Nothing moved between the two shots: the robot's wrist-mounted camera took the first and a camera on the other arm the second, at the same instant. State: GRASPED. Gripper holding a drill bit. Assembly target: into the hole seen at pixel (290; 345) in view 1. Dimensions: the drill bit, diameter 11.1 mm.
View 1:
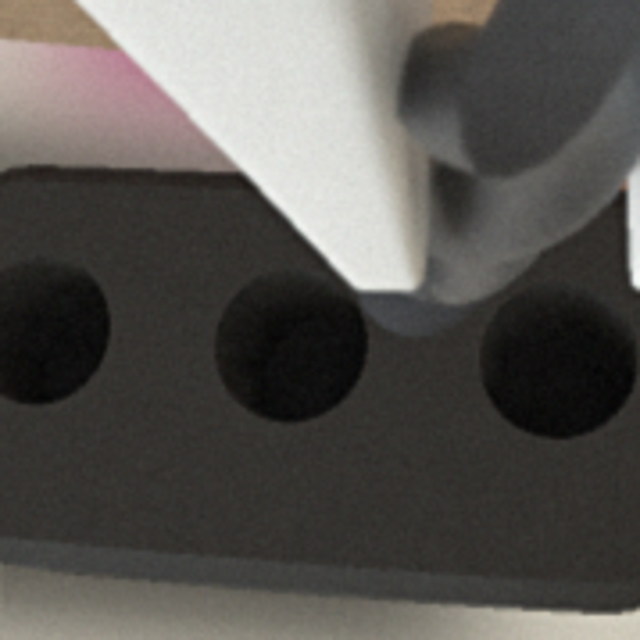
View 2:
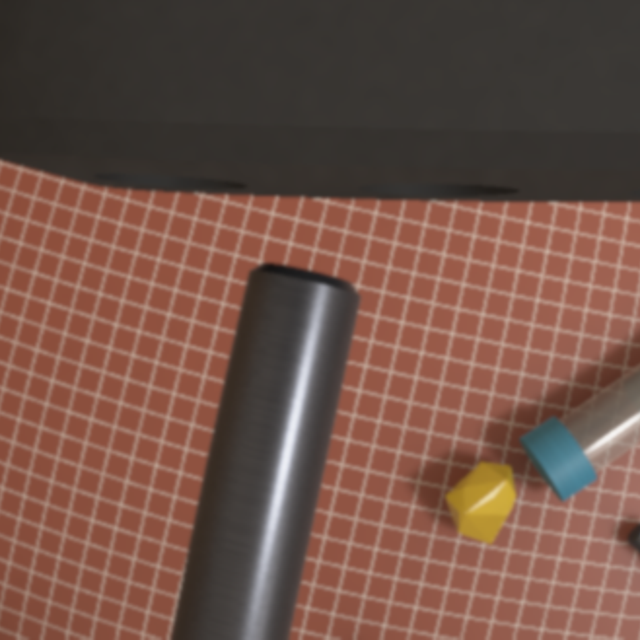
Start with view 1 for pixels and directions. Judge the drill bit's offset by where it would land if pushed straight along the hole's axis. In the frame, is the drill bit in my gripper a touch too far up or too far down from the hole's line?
up

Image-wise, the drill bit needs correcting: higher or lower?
Lower

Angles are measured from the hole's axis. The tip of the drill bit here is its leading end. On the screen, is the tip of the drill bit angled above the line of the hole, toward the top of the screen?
Yes

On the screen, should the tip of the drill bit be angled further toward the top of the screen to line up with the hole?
No

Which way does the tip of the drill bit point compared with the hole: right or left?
Left

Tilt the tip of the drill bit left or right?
Right

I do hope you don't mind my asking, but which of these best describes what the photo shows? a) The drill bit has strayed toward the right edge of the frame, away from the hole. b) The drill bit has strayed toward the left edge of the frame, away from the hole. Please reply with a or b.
a

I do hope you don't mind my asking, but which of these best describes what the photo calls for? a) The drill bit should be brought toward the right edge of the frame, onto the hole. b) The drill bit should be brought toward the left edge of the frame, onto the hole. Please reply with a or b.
b

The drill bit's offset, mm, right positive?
13 mm
